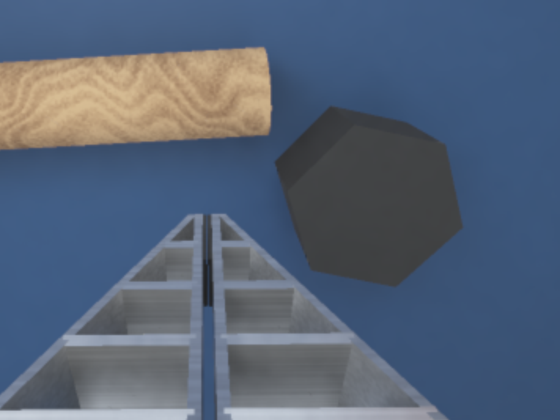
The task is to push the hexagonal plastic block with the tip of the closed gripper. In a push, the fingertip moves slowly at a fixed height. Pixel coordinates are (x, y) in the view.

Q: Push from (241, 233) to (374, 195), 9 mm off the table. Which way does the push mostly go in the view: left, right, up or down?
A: right

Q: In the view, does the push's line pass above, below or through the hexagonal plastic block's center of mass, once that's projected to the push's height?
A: Below it

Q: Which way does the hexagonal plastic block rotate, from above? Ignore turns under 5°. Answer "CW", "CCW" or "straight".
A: CCW
